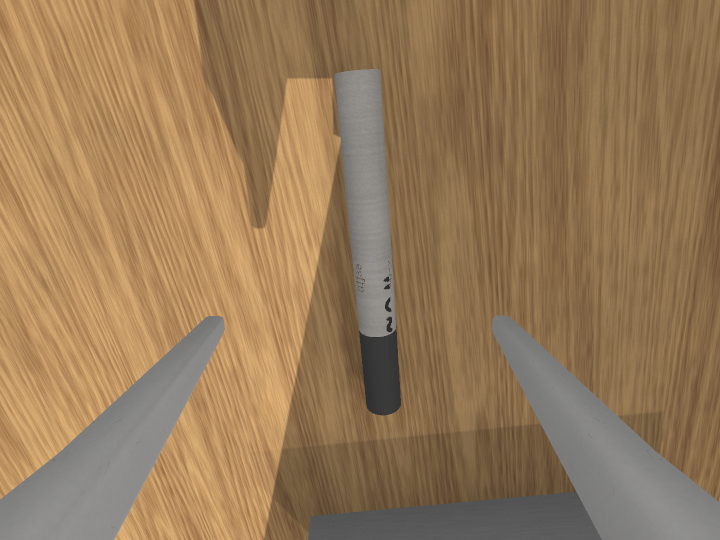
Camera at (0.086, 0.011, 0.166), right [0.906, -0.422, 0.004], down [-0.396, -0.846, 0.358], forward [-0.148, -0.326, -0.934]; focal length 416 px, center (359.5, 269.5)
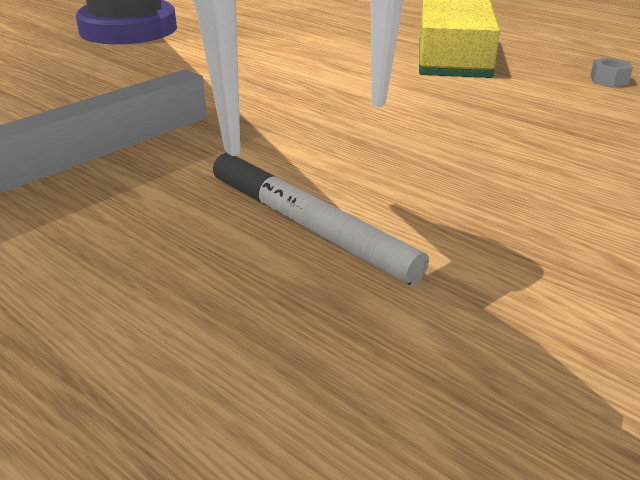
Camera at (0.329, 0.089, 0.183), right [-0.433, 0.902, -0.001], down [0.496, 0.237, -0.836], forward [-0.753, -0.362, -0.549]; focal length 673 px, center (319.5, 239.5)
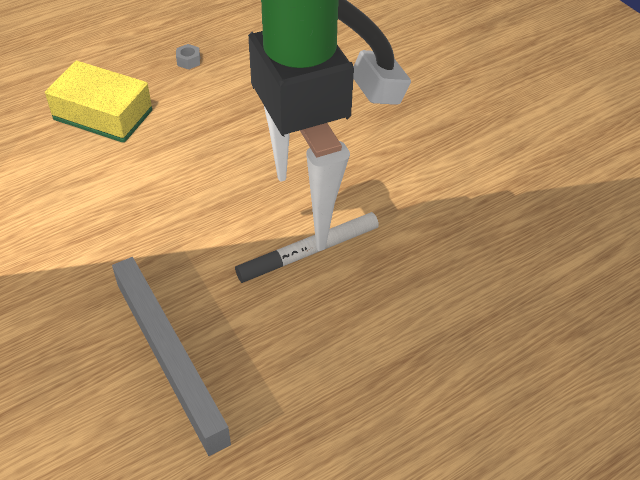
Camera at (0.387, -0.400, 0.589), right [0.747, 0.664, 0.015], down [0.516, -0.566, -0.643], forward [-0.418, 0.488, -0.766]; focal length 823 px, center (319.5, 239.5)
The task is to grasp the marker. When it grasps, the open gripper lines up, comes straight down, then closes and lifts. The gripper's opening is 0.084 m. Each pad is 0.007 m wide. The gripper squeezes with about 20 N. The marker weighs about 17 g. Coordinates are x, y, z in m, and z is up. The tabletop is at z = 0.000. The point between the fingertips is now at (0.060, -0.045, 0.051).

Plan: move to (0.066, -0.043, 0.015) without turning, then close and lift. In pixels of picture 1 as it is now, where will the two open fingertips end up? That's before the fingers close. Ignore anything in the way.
(261, 269) and (477, 269)

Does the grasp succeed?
No
